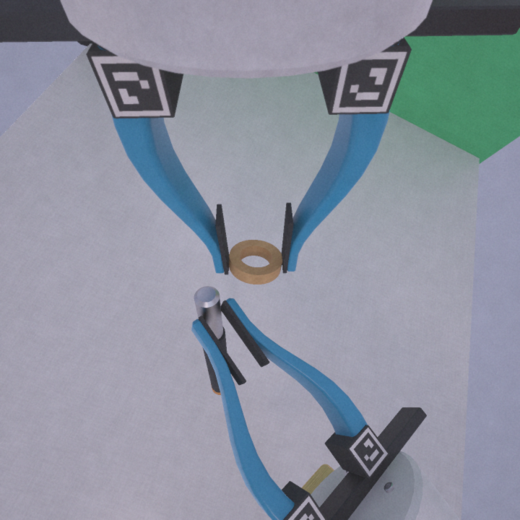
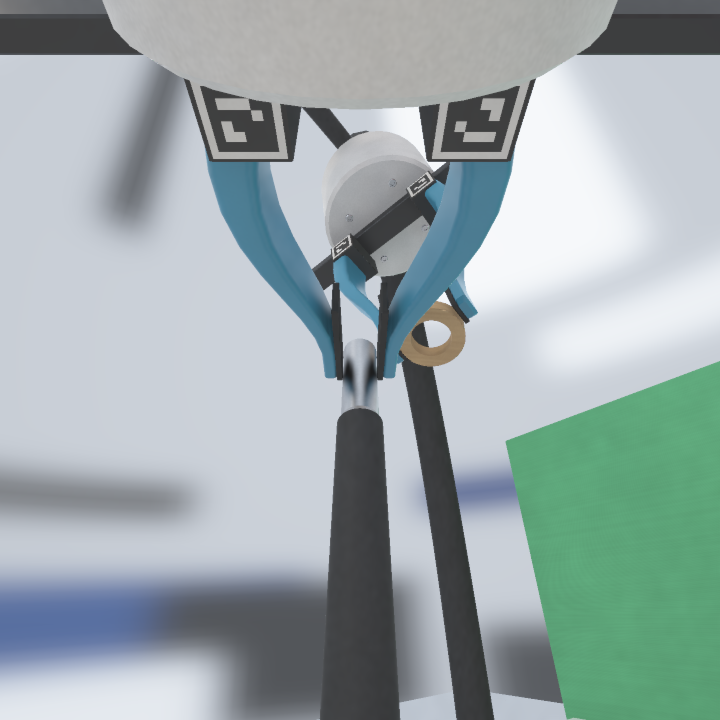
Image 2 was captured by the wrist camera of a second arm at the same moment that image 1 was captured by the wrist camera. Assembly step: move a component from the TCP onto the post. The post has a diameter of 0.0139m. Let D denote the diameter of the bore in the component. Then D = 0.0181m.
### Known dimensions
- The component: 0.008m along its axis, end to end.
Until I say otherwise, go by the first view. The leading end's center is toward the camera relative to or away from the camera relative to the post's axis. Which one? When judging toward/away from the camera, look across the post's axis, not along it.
away
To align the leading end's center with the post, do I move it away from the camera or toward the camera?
toward
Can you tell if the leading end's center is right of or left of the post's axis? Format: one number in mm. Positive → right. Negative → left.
27
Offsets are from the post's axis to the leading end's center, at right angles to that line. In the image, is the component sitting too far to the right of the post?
Yes
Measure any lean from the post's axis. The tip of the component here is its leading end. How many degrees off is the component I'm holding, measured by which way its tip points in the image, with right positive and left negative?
-4.2°
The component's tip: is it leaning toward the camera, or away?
toward
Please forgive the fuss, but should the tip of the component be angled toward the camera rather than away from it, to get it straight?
No
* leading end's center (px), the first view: [254, 266]
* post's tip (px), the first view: [206, 294]
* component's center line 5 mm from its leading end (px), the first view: [255, 259]
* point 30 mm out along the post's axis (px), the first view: [200, 258]
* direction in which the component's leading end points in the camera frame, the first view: [-0.10, 0.74, 0.66]
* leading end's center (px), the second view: [431, 338]
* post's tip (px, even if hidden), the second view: [359, 348]
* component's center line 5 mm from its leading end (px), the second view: [431, 333]
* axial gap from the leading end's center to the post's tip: 3 mm
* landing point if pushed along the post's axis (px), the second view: [432, 343]
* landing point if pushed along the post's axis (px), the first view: [254, 269]
